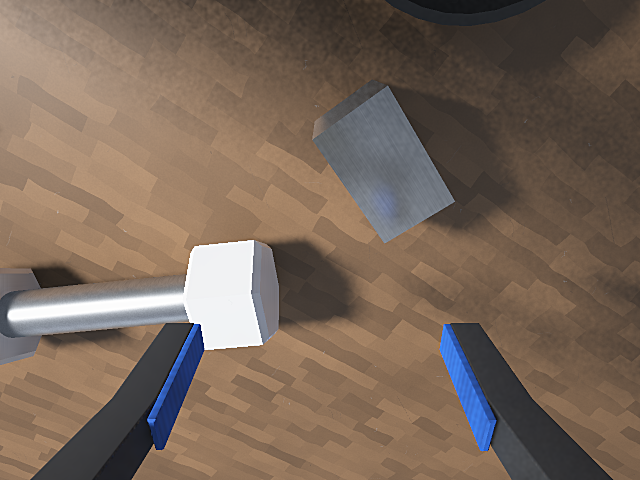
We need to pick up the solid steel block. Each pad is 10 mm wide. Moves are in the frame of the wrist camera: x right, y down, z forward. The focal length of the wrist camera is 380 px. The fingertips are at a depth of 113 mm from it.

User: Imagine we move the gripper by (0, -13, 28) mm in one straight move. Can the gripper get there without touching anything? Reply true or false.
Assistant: true

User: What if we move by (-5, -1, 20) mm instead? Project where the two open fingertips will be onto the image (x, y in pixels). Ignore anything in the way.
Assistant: (208, 318) and (409, 318)

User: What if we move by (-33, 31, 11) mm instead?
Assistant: (112, 422) and (329, 423)

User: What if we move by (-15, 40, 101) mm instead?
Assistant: (232, 362) and (357, 362)

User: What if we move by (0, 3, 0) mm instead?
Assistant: (203, 346) and (441, 346)

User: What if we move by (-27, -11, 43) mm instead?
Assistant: (169, 282) and (341, 282)

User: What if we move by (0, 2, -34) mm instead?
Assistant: (154, 388) and (492, 388)

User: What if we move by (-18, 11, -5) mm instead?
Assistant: (133, 378) and (381, 379)

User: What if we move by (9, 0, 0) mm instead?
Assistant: (234, 336) and (472, 336)
